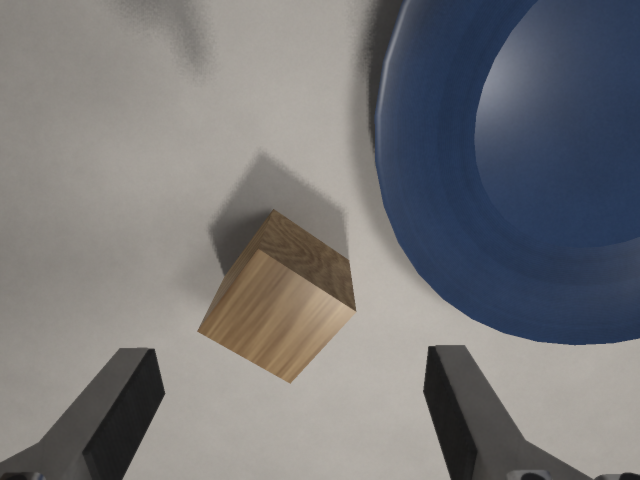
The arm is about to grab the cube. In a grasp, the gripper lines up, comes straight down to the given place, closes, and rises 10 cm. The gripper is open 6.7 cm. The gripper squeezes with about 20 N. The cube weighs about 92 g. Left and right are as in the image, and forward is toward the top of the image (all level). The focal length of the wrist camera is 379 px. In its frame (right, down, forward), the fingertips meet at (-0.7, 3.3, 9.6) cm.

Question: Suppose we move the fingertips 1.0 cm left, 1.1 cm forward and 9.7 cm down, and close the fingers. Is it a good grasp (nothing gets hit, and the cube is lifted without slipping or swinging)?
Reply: No

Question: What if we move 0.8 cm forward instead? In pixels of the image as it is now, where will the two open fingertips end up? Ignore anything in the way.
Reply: (155, 346) and (428, 343)
